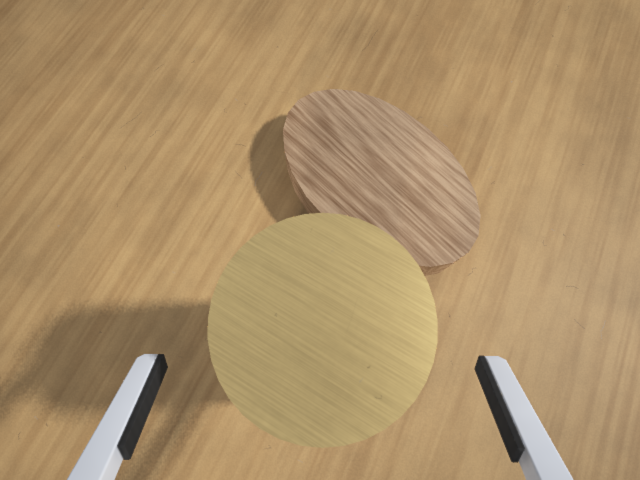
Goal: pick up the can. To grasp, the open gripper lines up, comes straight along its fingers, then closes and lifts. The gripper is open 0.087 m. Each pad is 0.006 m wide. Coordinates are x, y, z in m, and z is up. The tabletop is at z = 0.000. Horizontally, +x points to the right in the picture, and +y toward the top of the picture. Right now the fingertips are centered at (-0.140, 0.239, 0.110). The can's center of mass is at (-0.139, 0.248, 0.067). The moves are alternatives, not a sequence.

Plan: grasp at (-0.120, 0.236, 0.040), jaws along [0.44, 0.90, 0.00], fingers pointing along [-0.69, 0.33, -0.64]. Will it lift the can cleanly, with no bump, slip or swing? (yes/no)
no

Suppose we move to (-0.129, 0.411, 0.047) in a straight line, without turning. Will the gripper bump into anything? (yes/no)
yes

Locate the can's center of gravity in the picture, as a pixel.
(321, 337)

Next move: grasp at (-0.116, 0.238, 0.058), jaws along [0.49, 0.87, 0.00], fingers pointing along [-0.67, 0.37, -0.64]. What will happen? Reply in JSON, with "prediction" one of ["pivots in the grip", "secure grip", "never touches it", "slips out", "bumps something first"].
{"prediction": "slips out"}

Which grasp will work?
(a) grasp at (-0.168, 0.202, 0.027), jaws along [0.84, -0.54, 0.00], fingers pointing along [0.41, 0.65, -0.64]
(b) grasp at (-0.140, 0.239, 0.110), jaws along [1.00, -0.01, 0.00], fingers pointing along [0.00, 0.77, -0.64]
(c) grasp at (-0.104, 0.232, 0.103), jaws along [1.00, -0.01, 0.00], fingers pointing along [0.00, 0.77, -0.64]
(b)

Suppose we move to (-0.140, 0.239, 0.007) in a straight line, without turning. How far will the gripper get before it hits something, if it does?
About 0.091 m

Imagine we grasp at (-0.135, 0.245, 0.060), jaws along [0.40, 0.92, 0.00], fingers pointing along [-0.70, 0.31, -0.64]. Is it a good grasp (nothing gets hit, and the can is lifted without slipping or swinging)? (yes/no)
yes

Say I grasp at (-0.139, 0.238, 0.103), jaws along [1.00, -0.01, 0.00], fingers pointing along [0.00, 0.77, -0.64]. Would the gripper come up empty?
No.

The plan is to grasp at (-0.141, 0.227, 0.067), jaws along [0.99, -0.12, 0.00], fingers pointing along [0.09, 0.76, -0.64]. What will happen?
It slips out as the fingers close.
